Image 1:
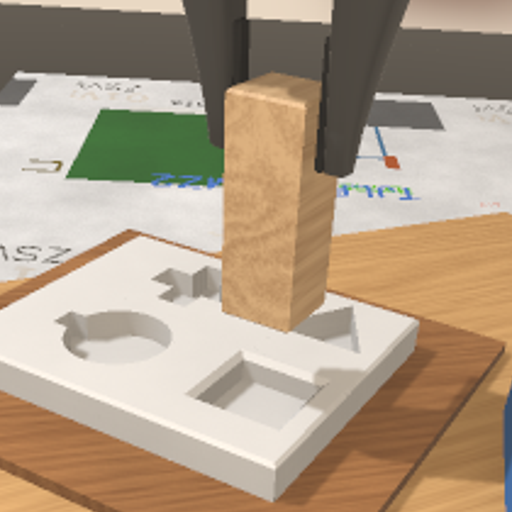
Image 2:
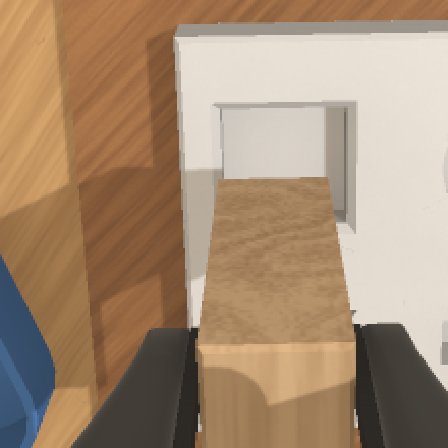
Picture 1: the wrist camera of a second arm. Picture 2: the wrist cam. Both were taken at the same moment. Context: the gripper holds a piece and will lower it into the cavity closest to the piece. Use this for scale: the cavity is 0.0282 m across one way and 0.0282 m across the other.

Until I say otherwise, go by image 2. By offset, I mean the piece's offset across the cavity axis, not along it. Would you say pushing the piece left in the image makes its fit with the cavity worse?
Yes

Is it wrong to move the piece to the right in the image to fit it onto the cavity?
No

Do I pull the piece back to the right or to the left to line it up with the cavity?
right

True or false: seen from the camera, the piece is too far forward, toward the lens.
False

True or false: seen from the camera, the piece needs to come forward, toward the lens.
True
